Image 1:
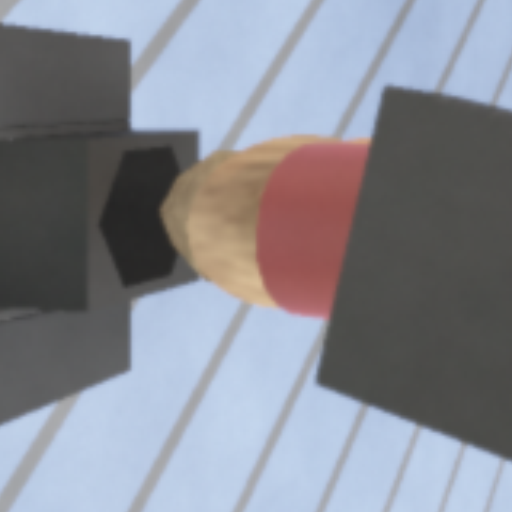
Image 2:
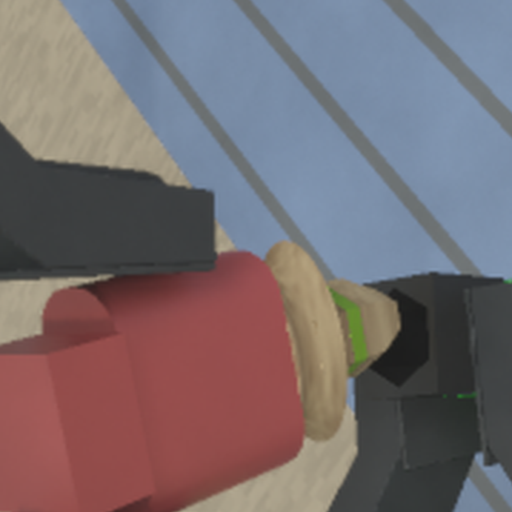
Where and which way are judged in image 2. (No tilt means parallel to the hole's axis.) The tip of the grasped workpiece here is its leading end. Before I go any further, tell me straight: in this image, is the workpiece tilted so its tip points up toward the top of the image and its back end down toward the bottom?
Yes
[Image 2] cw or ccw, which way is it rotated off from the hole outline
cw
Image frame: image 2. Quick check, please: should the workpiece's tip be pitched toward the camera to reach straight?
Yes
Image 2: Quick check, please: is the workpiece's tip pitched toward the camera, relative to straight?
No
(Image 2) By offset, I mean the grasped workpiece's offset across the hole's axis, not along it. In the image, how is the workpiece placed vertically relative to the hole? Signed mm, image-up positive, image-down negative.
+3.6 mm
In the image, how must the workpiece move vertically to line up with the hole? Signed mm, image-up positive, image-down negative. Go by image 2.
-3.6 mm
